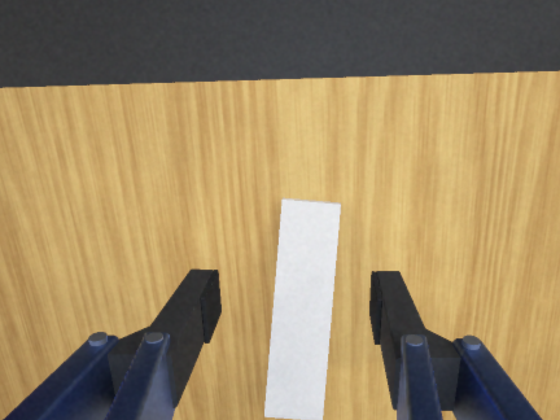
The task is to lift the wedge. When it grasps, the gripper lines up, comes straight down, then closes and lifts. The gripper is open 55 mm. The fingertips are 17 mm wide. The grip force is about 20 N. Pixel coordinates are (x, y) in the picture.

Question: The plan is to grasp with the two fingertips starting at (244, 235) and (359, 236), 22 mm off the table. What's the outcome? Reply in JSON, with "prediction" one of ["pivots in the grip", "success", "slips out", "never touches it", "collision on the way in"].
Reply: {"prediction": "never touches it"}
